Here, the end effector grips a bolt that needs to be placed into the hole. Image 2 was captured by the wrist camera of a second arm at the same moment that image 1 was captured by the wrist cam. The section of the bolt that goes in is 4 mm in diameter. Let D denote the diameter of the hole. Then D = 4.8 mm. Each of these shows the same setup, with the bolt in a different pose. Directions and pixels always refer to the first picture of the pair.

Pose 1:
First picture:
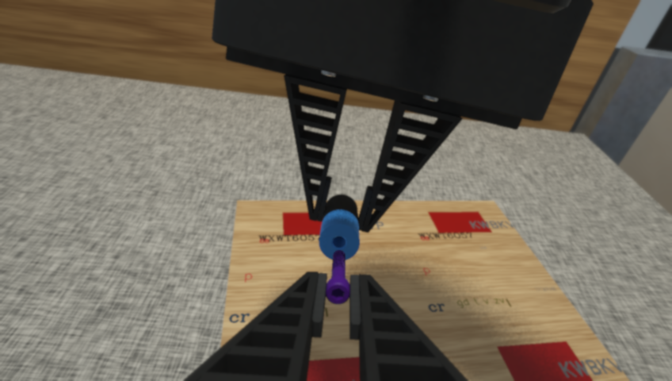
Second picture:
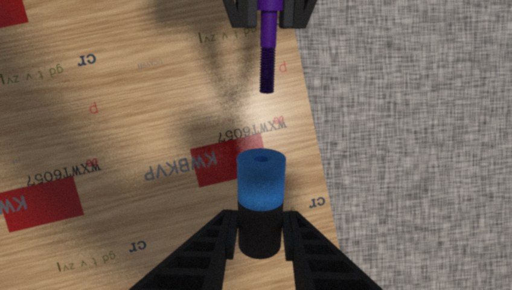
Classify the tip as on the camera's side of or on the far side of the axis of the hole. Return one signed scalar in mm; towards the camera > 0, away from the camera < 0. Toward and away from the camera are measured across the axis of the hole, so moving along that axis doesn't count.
6.4
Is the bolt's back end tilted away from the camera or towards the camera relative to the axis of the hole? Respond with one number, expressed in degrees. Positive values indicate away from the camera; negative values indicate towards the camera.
-3
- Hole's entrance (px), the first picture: (339, 242)

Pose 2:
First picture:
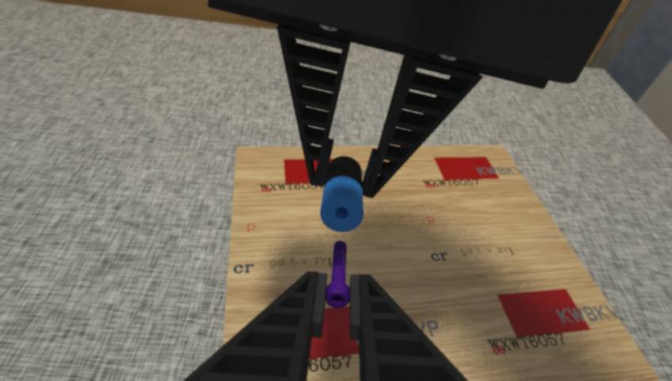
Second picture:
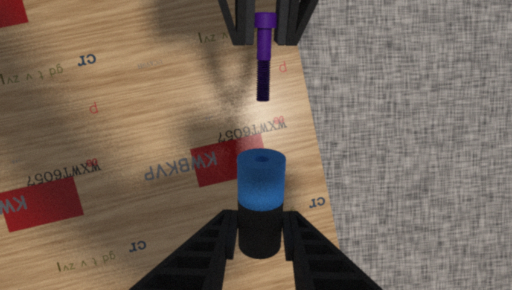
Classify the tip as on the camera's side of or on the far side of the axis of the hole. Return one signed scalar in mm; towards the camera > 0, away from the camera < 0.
0.0
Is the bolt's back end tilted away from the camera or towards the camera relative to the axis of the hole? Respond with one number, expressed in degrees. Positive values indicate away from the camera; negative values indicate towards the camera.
0
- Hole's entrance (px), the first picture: (341, 214)

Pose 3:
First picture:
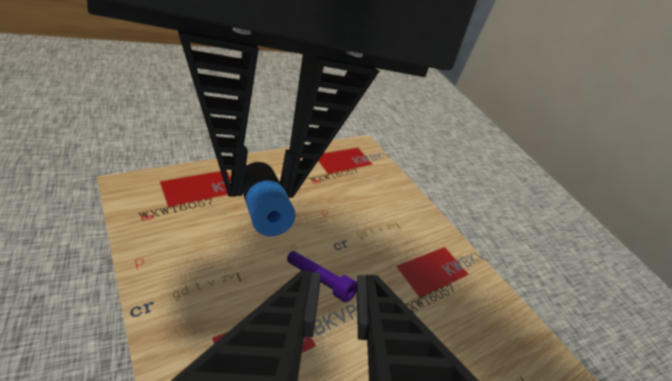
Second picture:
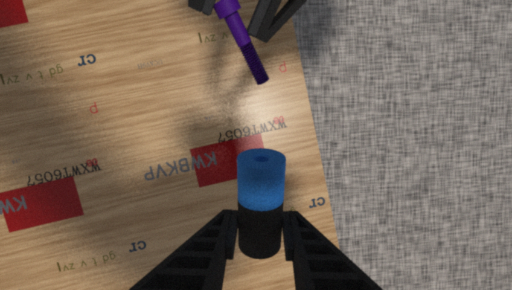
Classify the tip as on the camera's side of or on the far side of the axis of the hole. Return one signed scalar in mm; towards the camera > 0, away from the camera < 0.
0.1
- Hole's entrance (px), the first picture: (274, 217)

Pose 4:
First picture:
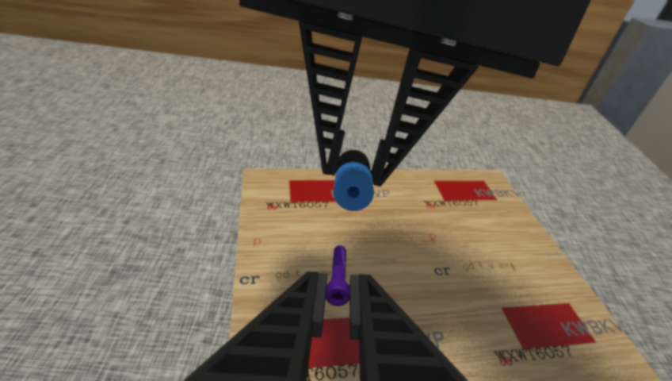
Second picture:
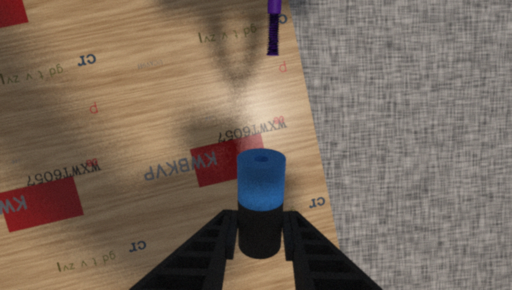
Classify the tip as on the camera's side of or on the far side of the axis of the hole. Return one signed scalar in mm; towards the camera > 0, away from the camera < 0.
-7.2
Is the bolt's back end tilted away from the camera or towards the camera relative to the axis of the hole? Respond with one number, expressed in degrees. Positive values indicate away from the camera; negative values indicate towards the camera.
0
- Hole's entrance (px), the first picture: (353, 192)

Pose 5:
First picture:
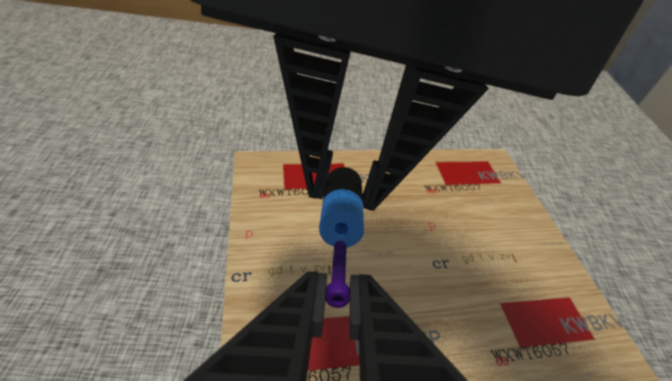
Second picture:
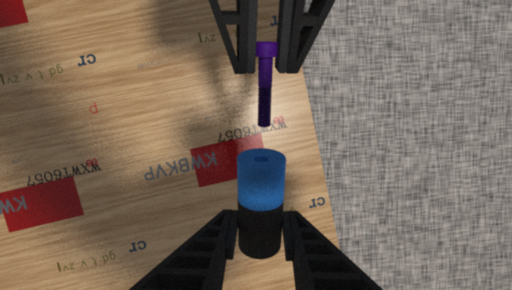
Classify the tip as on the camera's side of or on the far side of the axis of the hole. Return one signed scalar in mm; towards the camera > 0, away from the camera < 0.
1.9
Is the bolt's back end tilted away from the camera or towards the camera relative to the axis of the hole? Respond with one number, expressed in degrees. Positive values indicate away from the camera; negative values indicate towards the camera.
0
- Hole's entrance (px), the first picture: (341, 229)

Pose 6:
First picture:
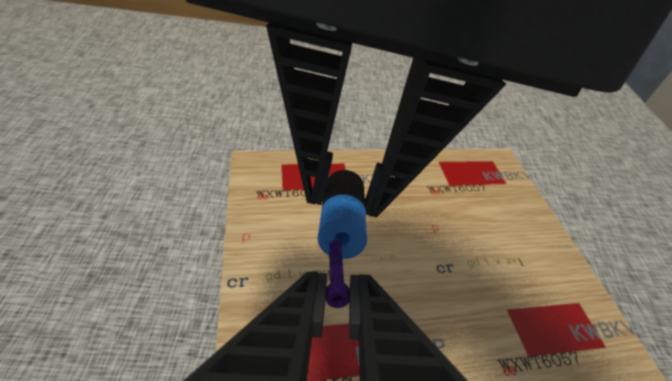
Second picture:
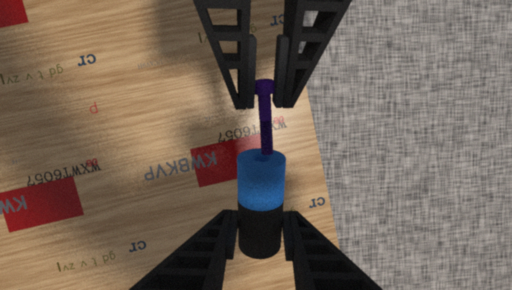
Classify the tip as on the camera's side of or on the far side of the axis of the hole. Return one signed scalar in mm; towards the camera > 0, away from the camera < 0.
-1.6
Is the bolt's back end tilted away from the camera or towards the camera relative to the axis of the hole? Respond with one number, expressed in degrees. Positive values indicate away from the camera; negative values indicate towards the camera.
0
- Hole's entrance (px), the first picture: (342, 239)
